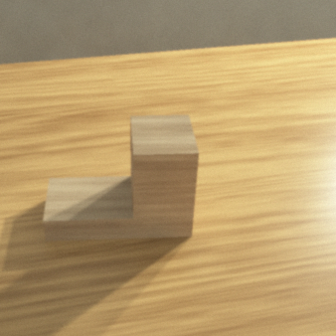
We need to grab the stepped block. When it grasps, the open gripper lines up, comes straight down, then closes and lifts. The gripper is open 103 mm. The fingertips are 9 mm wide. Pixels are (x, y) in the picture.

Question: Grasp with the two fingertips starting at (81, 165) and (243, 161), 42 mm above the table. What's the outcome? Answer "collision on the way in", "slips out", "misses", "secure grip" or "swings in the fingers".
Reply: secure grip
